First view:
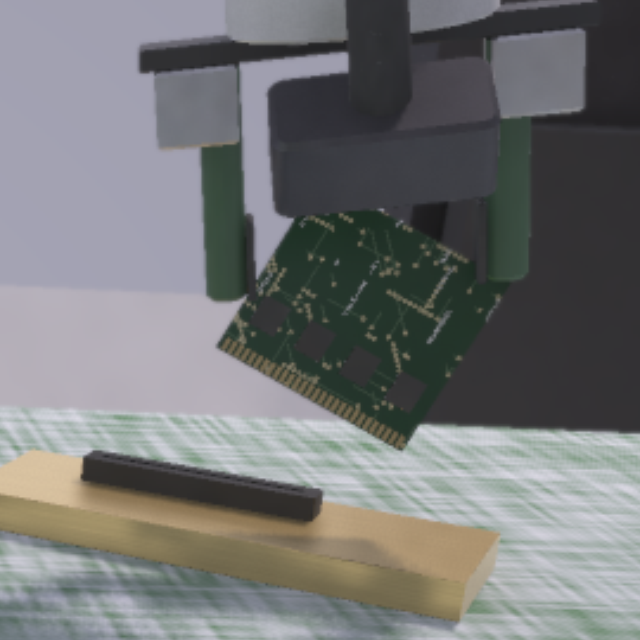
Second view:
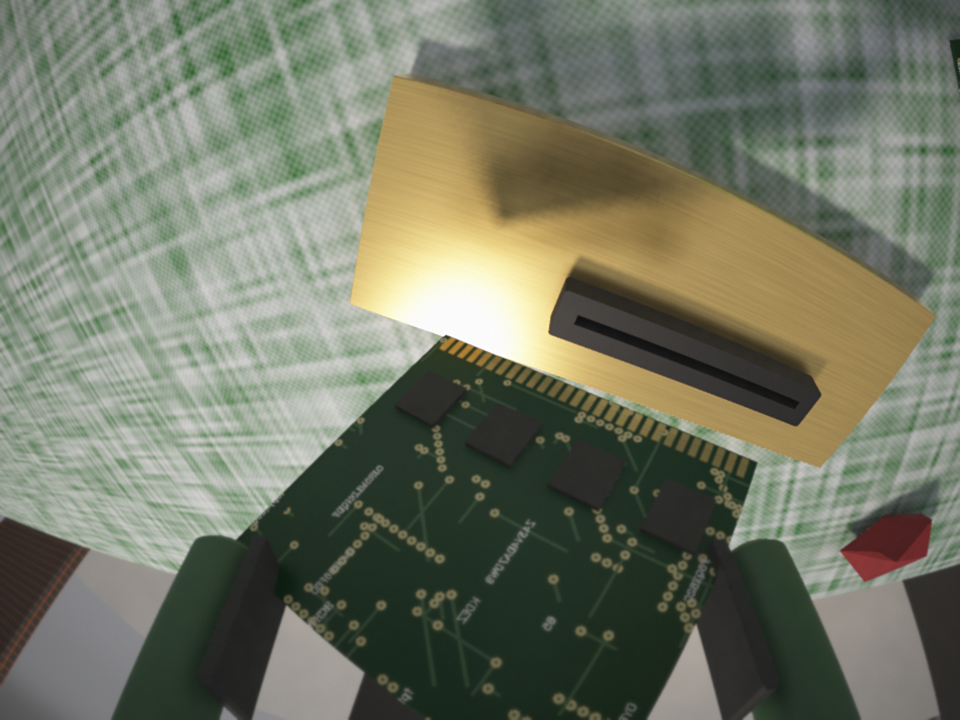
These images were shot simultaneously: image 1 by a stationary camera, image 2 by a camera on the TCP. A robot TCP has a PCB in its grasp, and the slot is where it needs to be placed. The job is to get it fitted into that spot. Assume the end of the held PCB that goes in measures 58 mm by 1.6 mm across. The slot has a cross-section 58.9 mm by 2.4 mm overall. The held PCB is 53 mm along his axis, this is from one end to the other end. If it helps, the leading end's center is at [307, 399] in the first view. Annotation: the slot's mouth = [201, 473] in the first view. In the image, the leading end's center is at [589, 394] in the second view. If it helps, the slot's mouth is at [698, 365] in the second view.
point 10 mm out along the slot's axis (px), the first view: [205, 439]
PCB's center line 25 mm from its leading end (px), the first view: [357, 320]
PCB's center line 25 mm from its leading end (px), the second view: [504, 513]
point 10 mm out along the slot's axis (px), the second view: [706, 393]
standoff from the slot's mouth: 26.5 mm
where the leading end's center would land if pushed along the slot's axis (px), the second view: [589, 316]
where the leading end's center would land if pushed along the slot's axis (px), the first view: [294, 491]

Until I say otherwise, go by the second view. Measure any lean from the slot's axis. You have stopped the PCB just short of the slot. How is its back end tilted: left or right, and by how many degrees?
Left, 27°

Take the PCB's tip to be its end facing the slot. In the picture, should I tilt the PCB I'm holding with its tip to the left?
Yes

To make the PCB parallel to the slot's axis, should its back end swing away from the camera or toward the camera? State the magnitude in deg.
3 degrees toward

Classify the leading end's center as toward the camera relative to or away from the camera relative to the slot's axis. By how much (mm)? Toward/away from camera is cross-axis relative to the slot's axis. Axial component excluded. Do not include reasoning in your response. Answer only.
17.0 mm toward

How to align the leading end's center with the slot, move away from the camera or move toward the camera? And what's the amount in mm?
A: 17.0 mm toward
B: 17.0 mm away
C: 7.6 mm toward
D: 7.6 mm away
B

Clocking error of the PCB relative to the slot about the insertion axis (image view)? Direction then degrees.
CCW 17 deg

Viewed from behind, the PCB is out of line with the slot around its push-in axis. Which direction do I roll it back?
Clockwise
